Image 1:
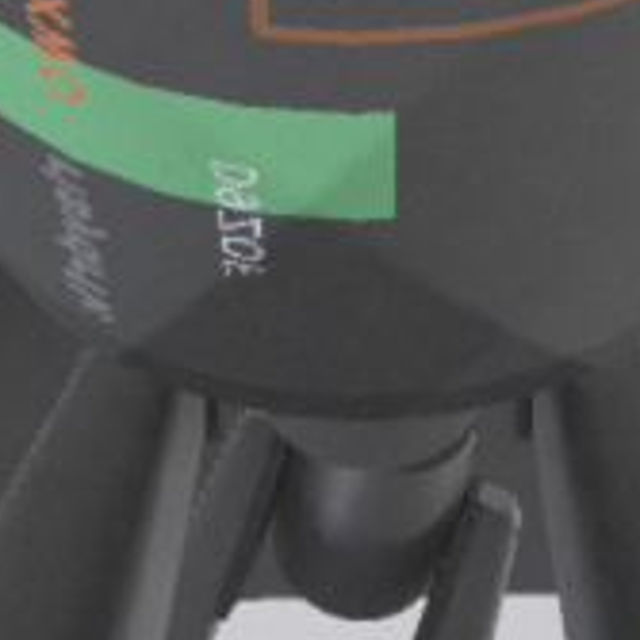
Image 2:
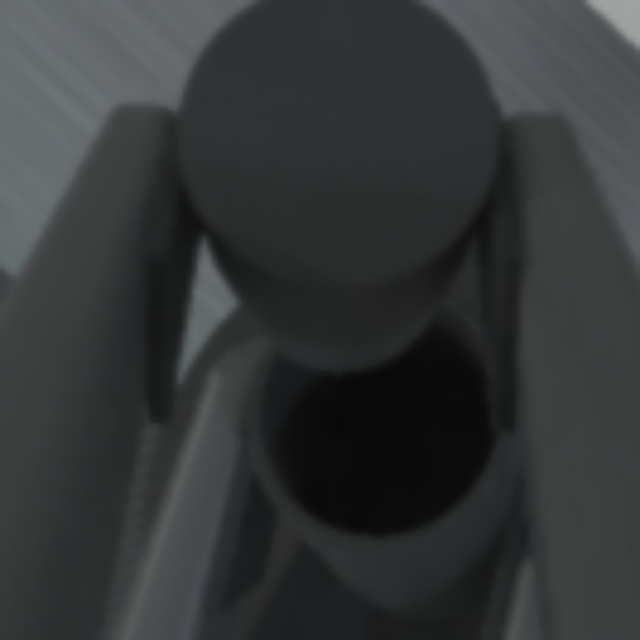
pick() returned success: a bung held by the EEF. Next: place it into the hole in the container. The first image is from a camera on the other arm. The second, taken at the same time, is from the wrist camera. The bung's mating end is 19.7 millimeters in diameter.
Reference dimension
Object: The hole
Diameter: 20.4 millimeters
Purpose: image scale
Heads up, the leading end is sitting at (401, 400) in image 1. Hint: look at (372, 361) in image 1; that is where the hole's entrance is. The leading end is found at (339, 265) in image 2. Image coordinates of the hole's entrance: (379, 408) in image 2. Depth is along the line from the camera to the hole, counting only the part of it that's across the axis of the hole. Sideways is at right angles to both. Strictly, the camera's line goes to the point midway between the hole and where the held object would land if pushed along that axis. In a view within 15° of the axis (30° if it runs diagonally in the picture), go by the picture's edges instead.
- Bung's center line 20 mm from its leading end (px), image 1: (372, 490)
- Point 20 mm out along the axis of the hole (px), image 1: (374, 469)
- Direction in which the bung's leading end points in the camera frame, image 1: [0.16, -0.71, -0.68]
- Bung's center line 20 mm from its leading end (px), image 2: (338, 182)
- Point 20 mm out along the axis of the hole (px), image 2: (340, 341)
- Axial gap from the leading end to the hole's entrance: 16.9 mm
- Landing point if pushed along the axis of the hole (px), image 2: (372, 327)
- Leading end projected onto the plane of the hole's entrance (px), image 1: (402, 306)
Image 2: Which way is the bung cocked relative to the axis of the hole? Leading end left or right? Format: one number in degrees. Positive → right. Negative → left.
-7
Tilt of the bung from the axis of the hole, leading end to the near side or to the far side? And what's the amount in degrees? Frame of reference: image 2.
6 degrees to the far side
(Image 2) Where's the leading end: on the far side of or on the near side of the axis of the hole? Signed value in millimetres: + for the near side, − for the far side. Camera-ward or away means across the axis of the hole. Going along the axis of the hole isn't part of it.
-6.2
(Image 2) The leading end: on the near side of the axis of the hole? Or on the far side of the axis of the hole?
Far side
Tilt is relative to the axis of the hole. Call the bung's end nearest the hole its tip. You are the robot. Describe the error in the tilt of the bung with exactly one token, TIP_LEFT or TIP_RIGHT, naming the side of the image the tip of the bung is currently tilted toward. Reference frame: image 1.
TIP_RIGHT
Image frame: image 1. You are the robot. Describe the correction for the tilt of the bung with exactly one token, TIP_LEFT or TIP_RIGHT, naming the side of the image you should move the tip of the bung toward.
TIP_LEFT
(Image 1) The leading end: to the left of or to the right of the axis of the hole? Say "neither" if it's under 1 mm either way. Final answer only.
Right
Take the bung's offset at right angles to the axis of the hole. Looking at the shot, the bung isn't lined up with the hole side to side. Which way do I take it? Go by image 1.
Left
